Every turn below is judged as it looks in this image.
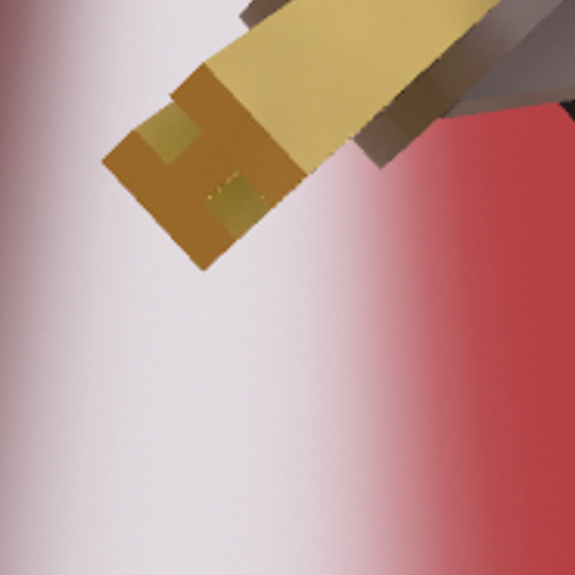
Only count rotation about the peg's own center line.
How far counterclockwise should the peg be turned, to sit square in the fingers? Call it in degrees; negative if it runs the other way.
0
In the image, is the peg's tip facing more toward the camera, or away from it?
Toward
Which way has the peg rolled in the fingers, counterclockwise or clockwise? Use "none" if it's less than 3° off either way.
none
